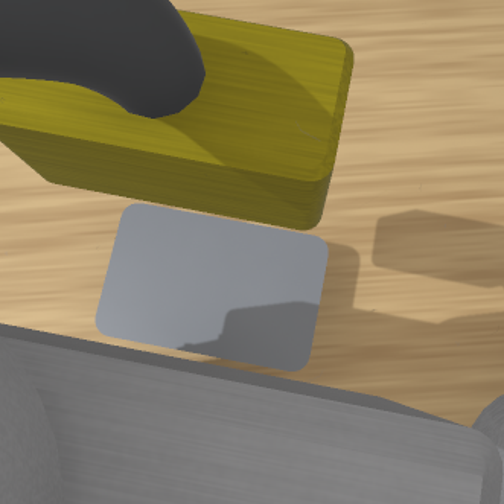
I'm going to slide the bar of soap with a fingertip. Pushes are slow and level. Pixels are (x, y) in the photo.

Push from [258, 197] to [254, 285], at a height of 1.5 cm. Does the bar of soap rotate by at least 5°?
Yes.

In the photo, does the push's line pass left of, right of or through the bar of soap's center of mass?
Right of it

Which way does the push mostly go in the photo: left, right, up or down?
down
